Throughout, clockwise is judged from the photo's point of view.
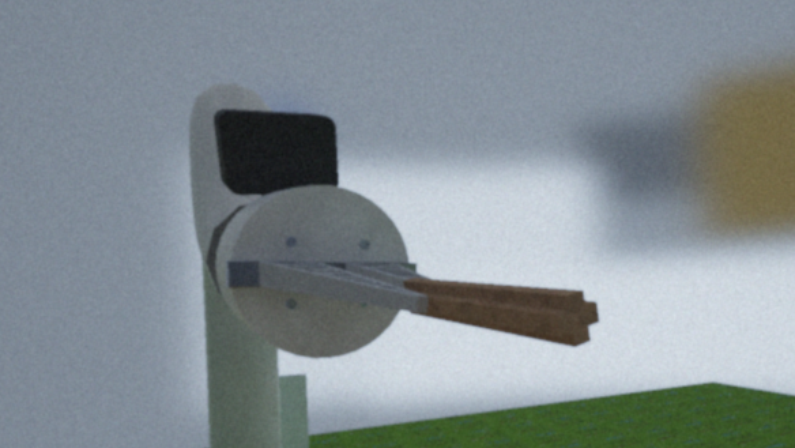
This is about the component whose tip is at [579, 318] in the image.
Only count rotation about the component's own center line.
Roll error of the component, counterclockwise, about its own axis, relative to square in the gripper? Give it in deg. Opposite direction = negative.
13
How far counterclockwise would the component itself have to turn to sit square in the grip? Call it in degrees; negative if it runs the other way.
-13
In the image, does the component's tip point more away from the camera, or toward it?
Toward
